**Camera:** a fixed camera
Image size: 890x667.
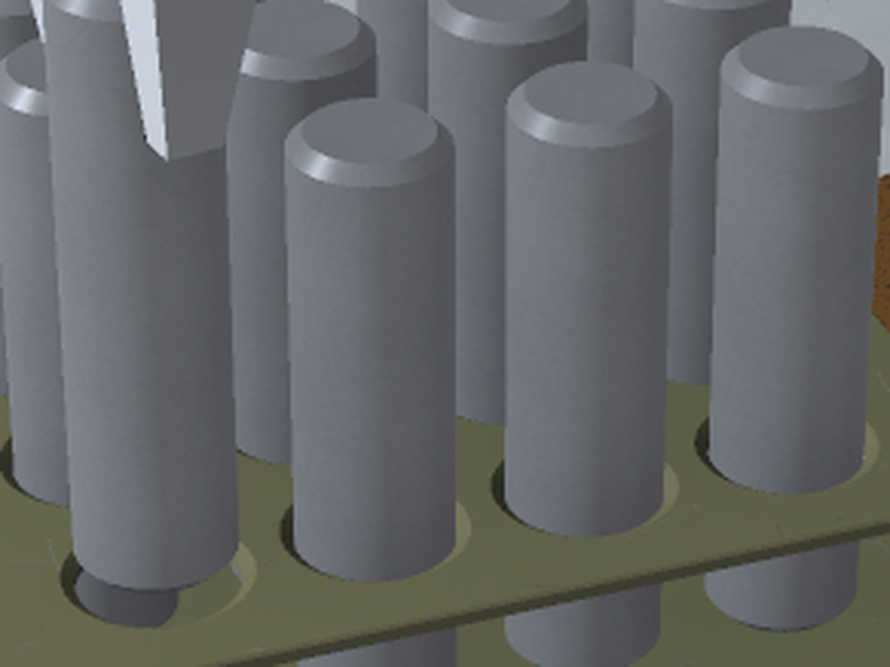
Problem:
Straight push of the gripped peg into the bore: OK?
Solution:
Yes. It's lined up and straight, so slide it straight in.
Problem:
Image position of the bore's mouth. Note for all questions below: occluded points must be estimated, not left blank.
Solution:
[158, 573]
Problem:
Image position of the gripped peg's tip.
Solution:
[157, 556]
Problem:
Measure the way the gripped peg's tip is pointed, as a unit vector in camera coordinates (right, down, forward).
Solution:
[-0.04, 0.85, 0.53]
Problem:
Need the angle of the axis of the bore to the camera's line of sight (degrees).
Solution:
56
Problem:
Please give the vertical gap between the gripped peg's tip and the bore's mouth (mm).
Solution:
2.3
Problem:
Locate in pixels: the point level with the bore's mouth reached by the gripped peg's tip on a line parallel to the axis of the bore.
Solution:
[157, 572]
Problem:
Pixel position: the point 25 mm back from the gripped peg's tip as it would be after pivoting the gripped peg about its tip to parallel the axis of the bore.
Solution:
[149, 379]
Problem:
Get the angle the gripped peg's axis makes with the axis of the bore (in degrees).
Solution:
0
